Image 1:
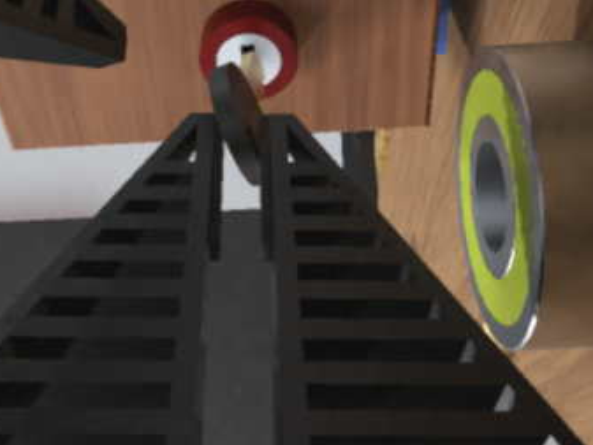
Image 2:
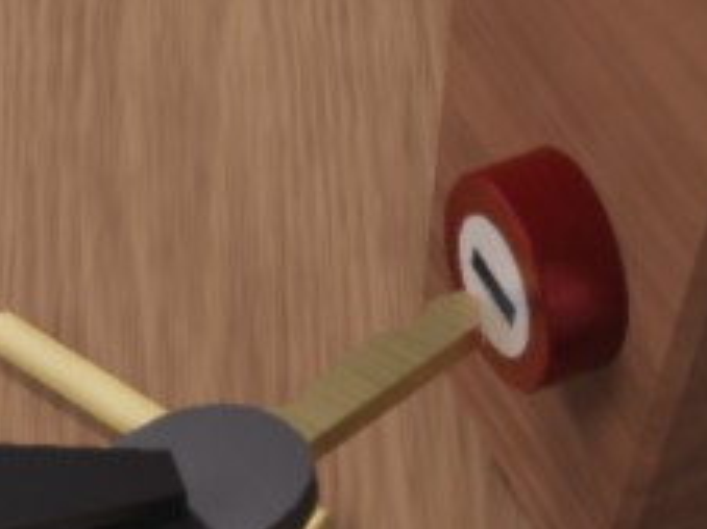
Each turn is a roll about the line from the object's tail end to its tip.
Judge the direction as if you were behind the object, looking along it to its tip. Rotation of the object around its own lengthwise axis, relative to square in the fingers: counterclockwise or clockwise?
Counterclockwise

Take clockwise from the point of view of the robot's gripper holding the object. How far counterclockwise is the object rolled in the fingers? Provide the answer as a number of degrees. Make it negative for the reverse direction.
24.5

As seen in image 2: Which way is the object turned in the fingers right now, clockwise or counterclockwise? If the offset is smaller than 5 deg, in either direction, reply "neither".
Counterclockwise

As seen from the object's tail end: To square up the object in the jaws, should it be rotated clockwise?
Yes
